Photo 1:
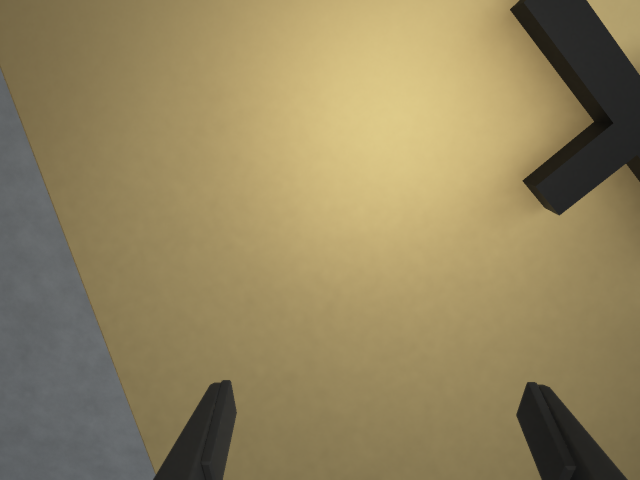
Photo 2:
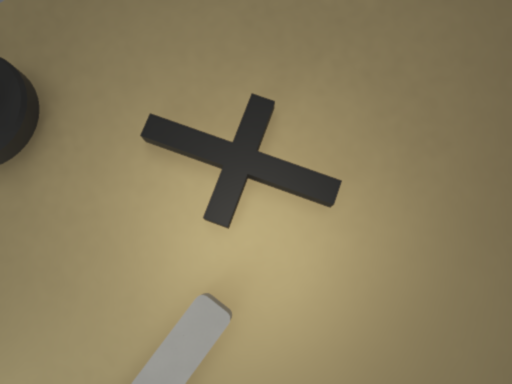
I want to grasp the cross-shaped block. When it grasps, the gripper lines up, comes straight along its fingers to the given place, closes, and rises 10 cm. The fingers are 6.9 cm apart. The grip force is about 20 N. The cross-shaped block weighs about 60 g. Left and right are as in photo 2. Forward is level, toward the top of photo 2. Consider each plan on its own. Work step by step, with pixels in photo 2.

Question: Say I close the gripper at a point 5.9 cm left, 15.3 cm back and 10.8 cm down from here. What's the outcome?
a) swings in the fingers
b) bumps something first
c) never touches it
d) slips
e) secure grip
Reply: Open fingertips: (232, 240) and (320, 195)
Their height above the table: 2.1 cm
Way in: clear.
Between the pads: nothing. They close 0.5 cm short of it.
Answer: c

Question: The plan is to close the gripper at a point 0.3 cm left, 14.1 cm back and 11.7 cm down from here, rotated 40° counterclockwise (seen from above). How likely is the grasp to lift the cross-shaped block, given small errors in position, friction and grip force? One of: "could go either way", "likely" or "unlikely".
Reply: Open fingertips: (337, 246) and (370, 160)
Their height above the table: 1.2 cm
Way in: clear.
Between the pads: nothing. They close 0.6 cm to the side of it.
Answer: unlikely

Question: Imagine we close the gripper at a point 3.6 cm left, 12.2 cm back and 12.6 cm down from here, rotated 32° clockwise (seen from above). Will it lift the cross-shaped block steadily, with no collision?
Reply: Open fingertips: (261, 177) and (352, 183)
Their height above the table: 0.3 cm
Way in: a finger hits the cross-shaped block at (260, 161).
Answer: No.

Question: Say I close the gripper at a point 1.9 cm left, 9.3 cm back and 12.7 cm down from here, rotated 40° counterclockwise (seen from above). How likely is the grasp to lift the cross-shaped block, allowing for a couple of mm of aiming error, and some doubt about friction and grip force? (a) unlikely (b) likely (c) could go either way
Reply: Open fingertips: (310, 183) and (342, 104)
Their height above the table: 0.2 cm
Way in: a finger hits the cross-shaped block at (300, 177).
Answer: a

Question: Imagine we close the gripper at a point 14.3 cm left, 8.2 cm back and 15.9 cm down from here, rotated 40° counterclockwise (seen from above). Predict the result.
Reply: Open fingertips: (156, 178) and (191, 107)
Their height above the table: -2.9 cm
Way in: a finger hits the table at (130, 165).
Answer: A finger hits the table on the way in.
